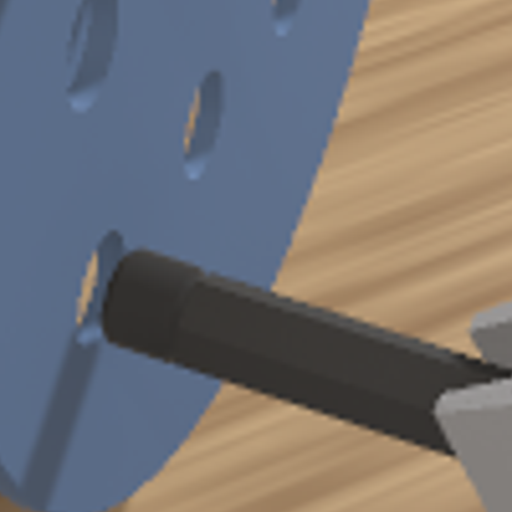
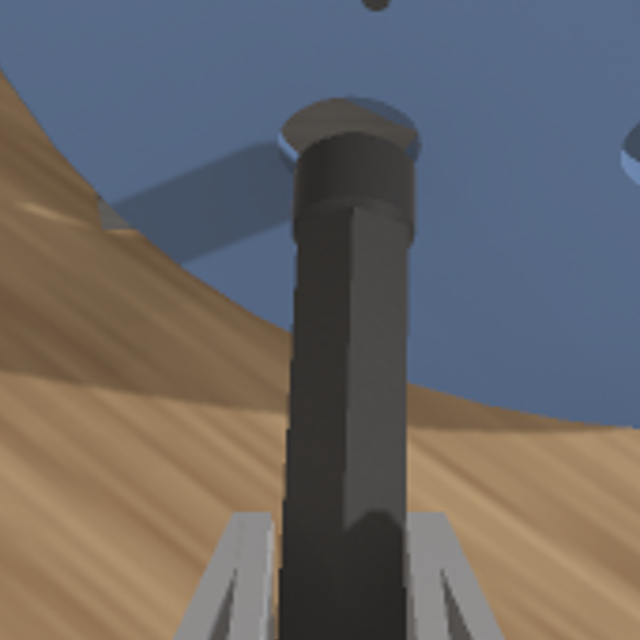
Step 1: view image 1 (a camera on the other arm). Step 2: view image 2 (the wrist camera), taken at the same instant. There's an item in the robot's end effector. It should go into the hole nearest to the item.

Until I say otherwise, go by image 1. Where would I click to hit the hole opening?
(101, 289)
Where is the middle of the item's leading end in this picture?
(117, 293)
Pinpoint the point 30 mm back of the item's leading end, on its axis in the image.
(381, 379)
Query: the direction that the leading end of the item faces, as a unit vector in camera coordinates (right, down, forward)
[-0.93, -0.31, 0.20]
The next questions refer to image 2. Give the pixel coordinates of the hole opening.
(349, 146)
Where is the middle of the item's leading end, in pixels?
(355, 163)
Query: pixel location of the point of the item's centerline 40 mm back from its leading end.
(343, 578)
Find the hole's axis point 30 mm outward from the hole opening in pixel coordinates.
(350, 429)
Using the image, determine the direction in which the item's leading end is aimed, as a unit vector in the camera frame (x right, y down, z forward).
[0.03, -0.83, 0.56]
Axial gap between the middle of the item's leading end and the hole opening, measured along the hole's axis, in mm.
2 mm
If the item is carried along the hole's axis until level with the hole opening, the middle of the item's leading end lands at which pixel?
(355, 150)
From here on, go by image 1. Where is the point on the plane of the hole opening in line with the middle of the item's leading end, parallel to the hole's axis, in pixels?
(103, 289)
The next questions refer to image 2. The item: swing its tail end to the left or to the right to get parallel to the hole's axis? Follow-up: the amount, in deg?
Right, 2°
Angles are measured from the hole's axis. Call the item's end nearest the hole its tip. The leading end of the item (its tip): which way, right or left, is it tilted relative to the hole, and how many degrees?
Right, 2°
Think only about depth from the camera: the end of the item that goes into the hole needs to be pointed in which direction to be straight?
Away from the camera
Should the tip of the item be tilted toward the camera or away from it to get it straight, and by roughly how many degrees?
Away from the camera, 4°
